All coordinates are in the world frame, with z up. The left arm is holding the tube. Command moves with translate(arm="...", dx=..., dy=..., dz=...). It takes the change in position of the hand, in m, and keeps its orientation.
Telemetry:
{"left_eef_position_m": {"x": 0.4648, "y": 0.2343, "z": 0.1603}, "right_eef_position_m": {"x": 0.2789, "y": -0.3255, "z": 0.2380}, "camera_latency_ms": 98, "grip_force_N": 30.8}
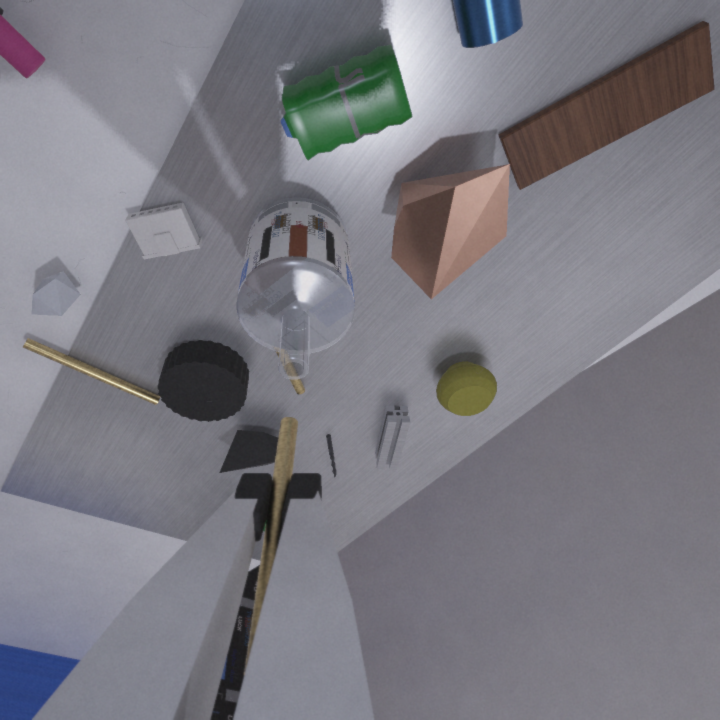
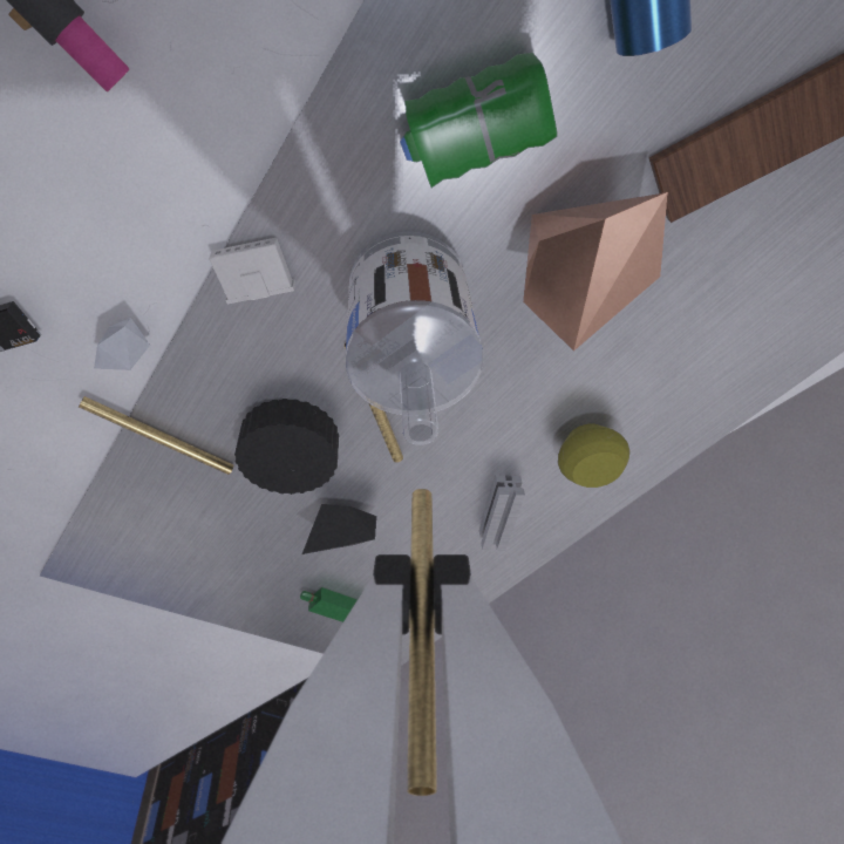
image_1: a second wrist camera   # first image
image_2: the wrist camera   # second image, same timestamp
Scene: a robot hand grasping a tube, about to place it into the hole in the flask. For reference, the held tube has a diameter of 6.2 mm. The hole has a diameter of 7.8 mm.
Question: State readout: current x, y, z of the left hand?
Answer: {"x": 0.4648, "y": 0.2343, "z": 0.1603}
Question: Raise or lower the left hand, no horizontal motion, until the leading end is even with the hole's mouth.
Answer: translate(arm="left", dx=0.0000, dy=0.0000, dz=-0.0235)
